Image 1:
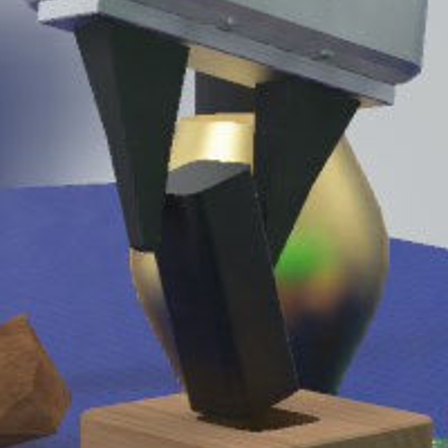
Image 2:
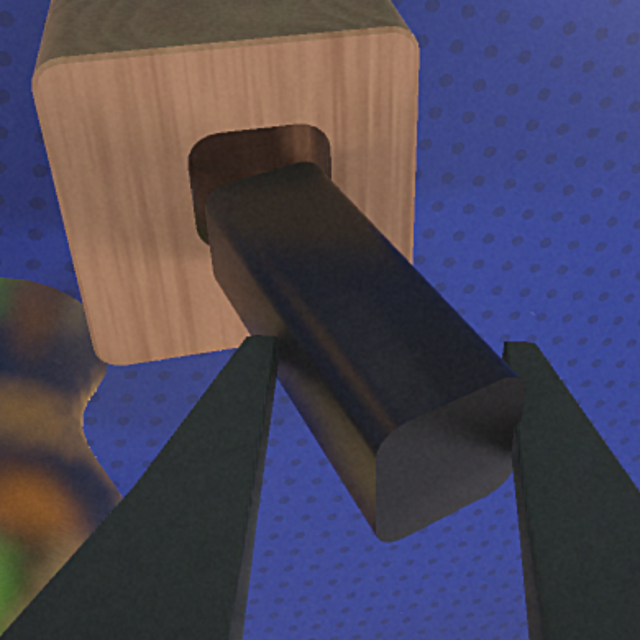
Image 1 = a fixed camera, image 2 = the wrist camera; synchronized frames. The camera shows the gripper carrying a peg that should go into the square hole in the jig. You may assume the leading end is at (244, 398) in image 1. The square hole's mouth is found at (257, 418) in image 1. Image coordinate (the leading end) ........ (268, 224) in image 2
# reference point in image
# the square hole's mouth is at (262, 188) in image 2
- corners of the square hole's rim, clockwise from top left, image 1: (186, 417), (260, 404), (330, 419), (254, 434)
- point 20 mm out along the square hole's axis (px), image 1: (257, 343)
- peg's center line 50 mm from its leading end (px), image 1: (204, 223)
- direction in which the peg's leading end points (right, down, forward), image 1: [0.22, 0.94, 0.28]
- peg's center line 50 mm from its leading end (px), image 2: (402, 398)
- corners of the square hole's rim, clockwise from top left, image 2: (183, 136), (329, 120), (333, 235), (199, 253)
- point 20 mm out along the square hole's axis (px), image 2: (276, 251)
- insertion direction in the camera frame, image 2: [-0.22, -0.52, 0.83]
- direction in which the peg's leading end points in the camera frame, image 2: [-0.48, -0.46, 0.75]
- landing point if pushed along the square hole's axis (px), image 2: (265, 210)
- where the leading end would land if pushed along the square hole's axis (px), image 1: (244, 415)

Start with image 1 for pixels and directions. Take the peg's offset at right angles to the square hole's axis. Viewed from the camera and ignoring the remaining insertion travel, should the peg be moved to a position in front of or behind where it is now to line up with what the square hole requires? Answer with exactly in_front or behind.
in_front

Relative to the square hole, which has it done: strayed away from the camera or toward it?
away

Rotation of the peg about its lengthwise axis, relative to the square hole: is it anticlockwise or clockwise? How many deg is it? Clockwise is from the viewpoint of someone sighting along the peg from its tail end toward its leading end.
0 degrees

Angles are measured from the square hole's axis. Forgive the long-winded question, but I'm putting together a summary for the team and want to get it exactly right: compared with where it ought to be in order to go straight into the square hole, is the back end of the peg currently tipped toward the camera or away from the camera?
Toward

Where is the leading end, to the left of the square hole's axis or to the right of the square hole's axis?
left

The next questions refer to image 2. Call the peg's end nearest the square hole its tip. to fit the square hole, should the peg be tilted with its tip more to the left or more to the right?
right

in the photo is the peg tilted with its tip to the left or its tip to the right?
left
